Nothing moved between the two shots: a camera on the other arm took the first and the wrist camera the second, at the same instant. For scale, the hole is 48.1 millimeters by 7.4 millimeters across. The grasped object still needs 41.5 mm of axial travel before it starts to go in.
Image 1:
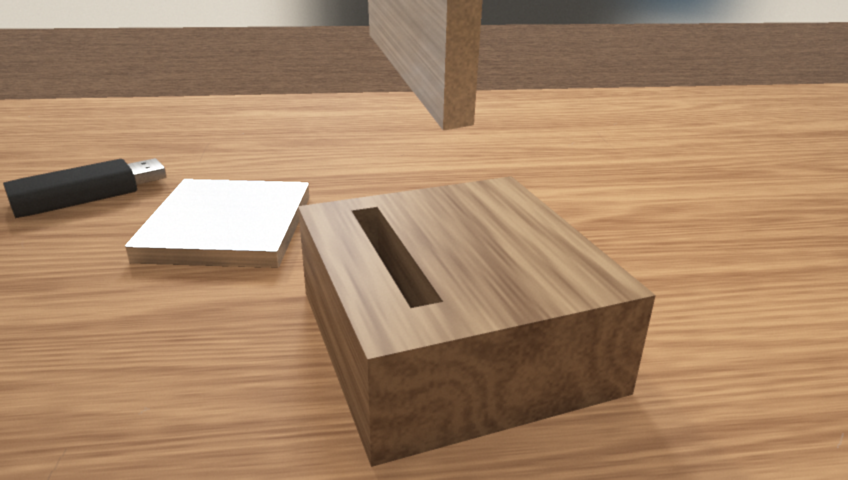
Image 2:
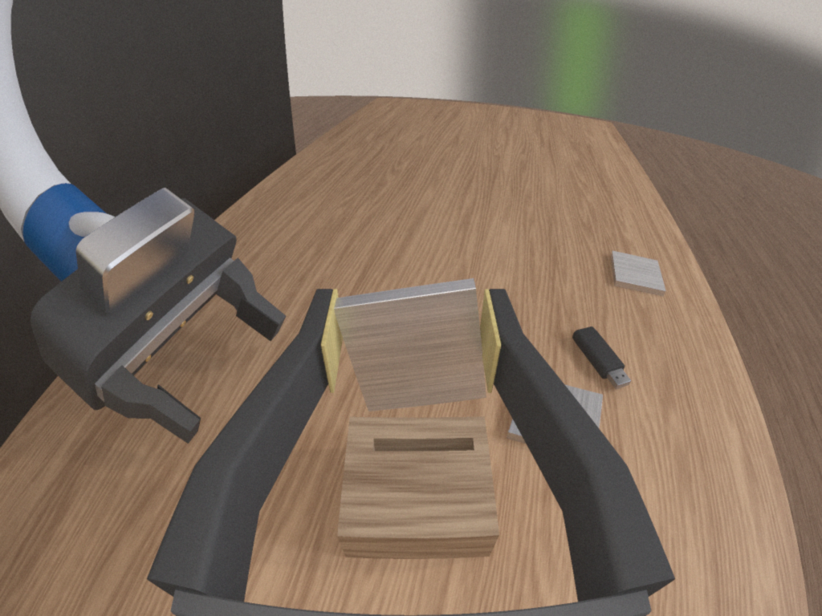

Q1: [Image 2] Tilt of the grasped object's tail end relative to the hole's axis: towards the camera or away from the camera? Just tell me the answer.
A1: away

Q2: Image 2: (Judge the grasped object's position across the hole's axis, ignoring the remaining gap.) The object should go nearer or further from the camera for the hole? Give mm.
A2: Further, 5.8 mm.

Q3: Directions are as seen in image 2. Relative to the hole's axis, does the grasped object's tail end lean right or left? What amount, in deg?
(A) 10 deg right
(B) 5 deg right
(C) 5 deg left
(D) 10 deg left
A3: D

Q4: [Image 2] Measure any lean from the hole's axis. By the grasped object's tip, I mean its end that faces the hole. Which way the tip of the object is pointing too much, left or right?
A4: It points too much to the right.
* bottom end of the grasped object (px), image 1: (415, 75)
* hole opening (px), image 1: (391, 250)
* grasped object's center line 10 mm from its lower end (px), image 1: (415, 29)
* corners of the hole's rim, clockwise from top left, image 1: (351, 210), (377, 206), (443, 301), (410, 308)
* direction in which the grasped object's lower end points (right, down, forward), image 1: [-0.01, 0.77, 0.64]
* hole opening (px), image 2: (423, 444)
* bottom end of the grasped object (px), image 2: (426, 399)
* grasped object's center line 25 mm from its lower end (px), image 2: (416, 353)
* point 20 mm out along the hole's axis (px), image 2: (424, 420)
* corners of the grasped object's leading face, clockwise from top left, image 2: (369, 400), (484, 386), (486, 398), (368, 411)
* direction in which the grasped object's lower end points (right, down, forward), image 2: [0.17, 0.81, 0.56]
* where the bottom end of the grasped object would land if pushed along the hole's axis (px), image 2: (424, 454)
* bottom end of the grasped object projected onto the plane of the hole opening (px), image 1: (414, 246)

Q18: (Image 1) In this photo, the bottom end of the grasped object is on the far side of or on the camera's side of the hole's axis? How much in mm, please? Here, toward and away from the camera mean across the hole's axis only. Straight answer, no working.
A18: 2.1 mm to the far side
